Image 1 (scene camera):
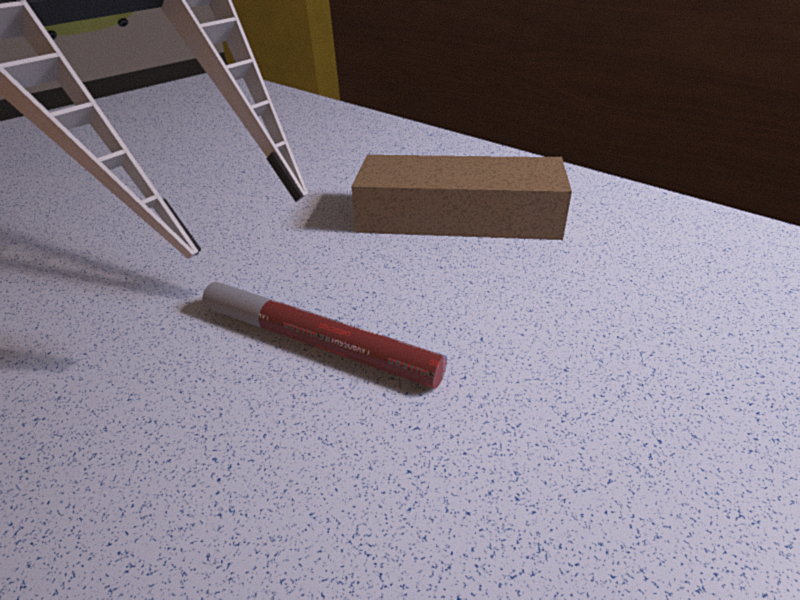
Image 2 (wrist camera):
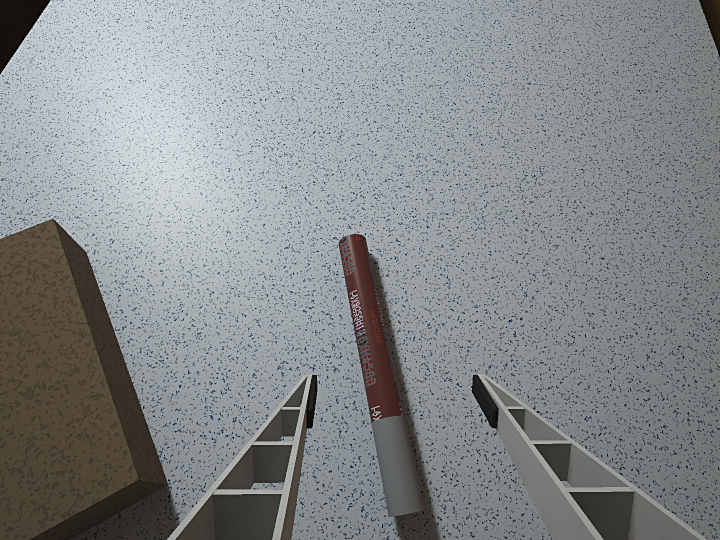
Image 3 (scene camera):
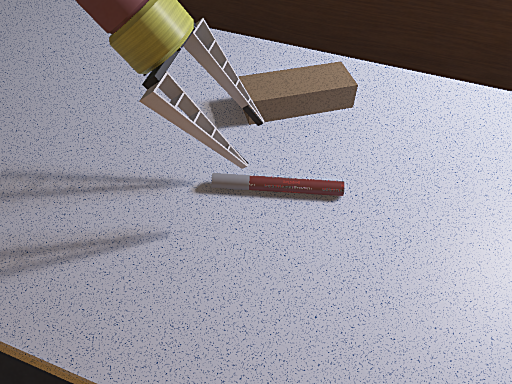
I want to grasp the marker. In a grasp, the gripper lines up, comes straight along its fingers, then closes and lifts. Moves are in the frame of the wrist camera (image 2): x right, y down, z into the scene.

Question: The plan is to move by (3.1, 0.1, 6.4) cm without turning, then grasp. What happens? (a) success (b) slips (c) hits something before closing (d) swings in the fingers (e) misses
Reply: c
